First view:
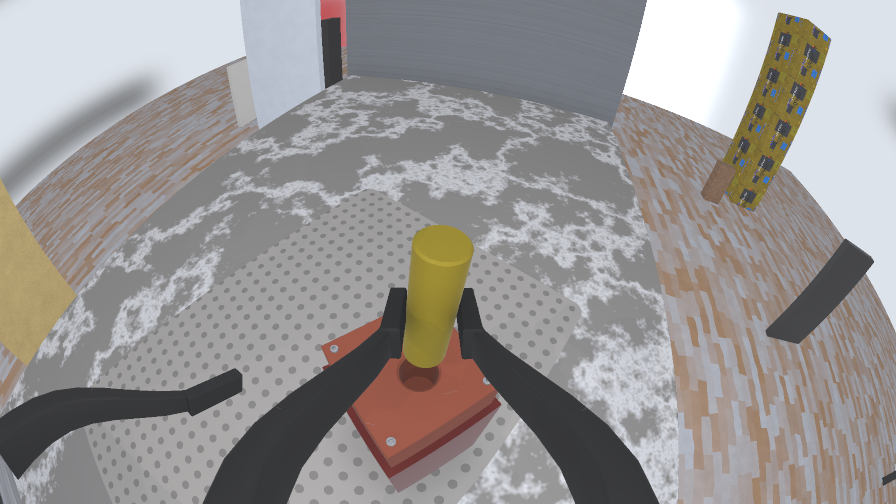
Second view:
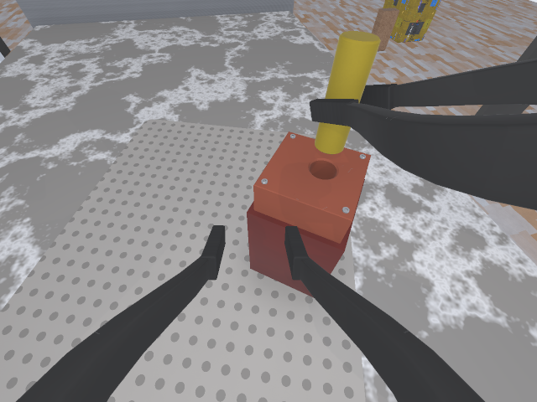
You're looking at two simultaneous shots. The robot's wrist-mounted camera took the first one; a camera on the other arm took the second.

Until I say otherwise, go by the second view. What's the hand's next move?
Tilt the gripped cylinder's rear end 5 degrees towards the camera, pivoting on its tip. Shift the gripped cylinder 1 mm right and 3 mm towards the camera. Then push it straight in.
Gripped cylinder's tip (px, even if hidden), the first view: [424, 350]
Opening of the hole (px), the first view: [418, 371]
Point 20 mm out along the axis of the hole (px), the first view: [419, 352]
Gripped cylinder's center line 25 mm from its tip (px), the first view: [430, 315]
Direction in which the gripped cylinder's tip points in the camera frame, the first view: [-0.13, 0.74, 0.66]
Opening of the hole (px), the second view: [323, 168]
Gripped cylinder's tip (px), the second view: [328, 146]
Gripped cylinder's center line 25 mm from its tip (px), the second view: [339, 110]
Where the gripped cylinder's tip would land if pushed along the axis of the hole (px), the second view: [323, 165]
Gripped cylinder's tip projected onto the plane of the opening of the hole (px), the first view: [423, 366]
